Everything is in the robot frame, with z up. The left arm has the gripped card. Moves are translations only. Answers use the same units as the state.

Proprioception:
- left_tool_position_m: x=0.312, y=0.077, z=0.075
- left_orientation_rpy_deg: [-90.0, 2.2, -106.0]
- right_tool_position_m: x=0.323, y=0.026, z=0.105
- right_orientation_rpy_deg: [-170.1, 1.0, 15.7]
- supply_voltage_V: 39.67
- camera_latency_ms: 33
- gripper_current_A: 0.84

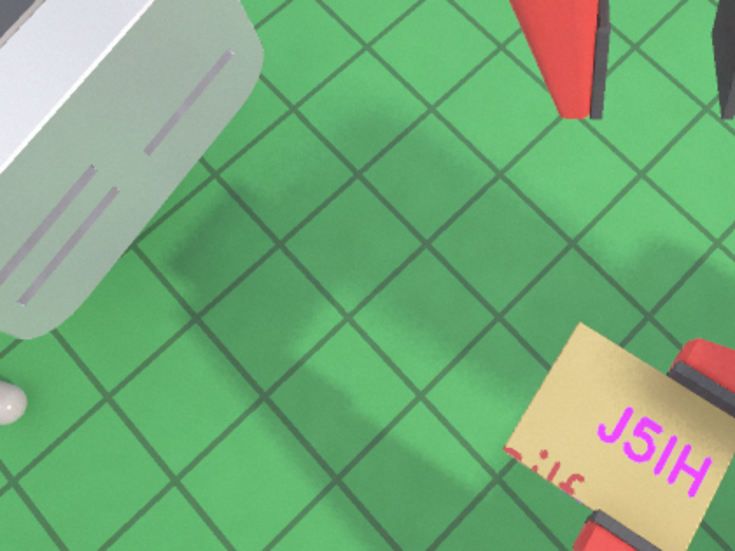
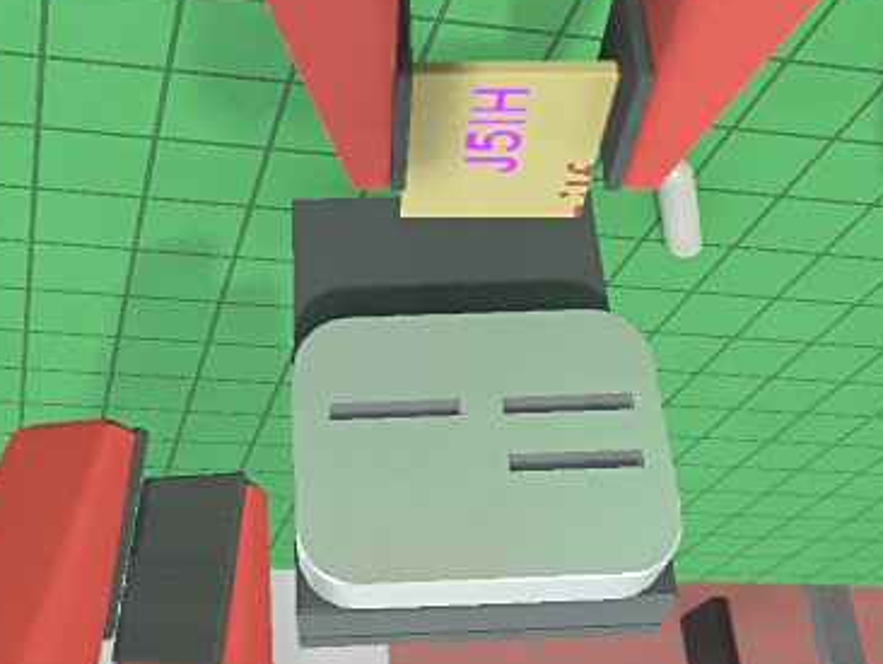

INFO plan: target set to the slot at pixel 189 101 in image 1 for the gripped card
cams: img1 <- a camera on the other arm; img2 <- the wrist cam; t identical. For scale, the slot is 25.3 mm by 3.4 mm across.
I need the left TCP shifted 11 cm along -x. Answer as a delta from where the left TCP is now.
x=-0.110, y=0.000, z=0.000
